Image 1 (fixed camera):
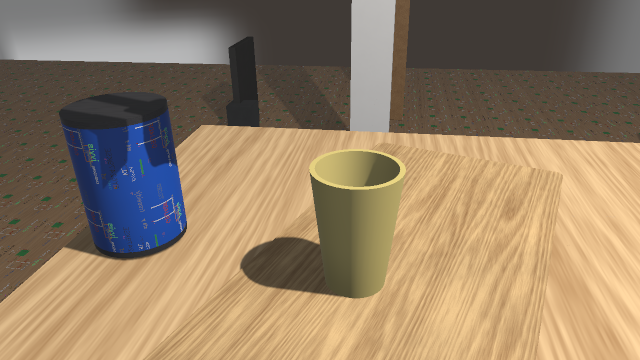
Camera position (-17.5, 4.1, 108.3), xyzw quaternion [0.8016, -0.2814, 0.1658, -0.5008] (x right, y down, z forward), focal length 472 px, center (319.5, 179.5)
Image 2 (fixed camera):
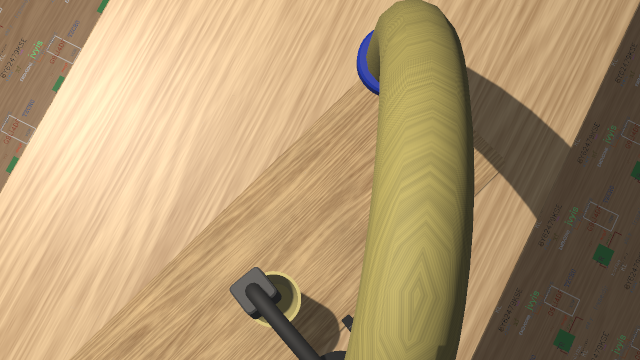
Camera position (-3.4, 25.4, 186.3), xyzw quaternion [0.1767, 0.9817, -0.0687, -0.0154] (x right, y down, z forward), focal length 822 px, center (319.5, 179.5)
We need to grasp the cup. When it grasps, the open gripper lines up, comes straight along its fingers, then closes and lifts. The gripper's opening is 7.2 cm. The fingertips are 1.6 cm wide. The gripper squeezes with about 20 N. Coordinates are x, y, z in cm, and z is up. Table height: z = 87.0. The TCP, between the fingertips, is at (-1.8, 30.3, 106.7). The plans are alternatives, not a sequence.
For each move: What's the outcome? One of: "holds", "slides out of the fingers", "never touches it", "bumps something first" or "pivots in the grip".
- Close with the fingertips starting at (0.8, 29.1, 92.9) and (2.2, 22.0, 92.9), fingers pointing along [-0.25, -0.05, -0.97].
bumps something first
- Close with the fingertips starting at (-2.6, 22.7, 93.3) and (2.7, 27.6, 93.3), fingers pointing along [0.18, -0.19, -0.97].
holds
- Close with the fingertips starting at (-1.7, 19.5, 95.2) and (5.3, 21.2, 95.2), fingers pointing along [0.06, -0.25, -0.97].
slides out of the fingers
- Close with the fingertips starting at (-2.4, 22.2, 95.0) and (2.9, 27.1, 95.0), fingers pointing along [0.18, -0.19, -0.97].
holds
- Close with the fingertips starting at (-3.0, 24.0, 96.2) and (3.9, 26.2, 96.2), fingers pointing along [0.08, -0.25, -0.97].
never touches it
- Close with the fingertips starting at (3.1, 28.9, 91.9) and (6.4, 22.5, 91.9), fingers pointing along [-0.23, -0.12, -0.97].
never touches it
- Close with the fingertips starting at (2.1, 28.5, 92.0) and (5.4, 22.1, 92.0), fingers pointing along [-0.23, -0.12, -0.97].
slides out of the fingers
